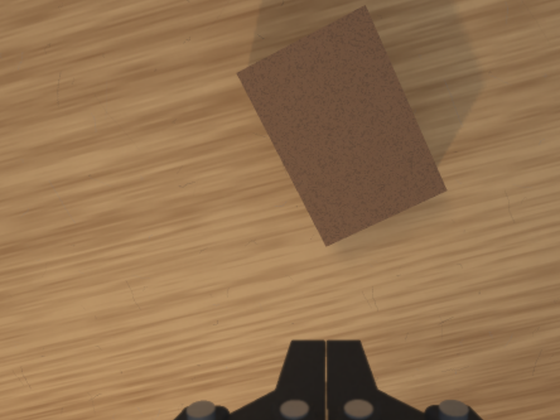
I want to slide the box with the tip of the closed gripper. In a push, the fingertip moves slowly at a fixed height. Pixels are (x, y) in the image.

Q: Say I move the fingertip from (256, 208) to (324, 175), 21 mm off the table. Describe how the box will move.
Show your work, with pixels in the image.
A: In the image, it goes mostly right.
The center of mass is at (343, 128).
The push's line passes below the center of mass.
Pushing right, below the center of mass, turns it counterclockwise.
Answer: It slides, and turns counterclockwise by about 15° (seen from above).
